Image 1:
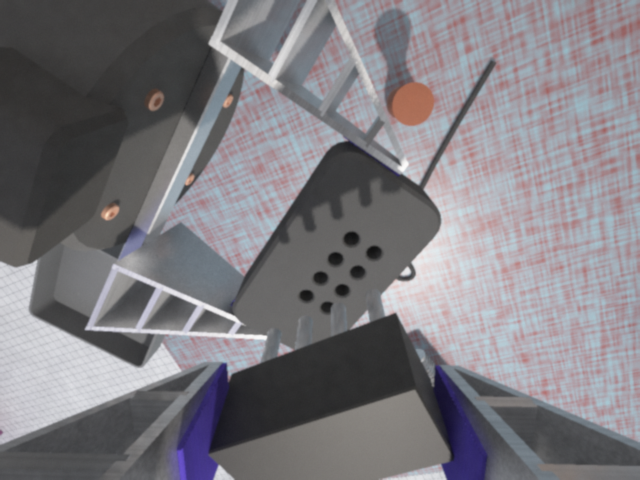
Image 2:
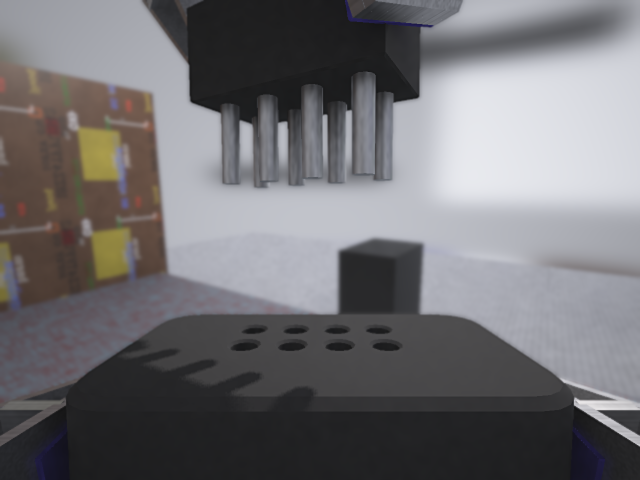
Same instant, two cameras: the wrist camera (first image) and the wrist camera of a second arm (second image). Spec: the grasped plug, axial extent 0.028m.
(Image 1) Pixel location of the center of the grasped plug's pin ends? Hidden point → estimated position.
(330, 327)
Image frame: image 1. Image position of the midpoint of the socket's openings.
(339, 275)
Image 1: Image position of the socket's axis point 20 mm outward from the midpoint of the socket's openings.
(340, 320)
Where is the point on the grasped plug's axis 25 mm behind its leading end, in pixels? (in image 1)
(329, 437)
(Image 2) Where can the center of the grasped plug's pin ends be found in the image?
(303, 182)
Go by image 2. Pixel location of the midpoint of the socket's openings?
(315, 336)
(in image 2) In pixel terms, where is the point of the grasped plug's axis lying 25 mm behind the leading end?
(302, 23)
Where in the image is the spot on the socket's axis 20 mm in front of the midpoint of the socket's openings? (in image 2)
(315, 226)
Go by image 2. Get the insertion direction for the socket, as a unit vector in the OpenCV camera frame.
[0.00, 1.00, 0.06]
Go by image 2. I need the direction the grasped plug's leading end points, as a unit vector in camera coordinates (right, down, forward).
[0.01, 1.00, 0.07]
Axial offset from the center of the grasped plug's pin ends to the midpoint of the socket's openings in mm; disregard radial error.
27.2 mm
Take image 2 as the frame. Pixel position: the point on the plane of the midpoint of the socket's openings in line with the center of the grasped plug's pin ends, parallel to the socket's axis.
(304, 345)
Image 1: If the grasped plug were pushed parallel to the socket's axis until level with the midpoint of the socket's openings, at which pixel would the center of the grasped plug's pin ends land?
(330, 264)
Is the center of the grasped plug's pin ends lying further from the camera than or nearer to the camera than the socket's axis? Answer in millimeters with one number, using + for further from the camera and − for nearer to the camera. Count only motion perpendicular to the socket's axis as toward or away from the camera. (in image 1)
-4.0
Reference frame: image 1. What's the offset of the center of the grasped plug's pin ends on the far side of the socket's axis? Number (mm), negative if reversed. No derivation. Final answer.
-4.0
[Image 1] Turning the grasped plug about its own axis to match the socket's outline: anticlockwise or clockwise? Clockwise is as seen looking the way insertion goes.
Anticlockwise
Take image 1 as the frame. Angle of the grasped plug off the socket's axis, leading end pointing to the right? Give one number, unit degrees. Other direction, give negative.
0
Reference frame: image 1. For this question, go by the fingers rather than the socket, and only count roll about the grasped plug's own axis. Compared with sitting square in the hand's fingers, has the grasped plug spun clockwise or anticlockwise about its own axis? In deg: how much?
Anticlockwise, 27°
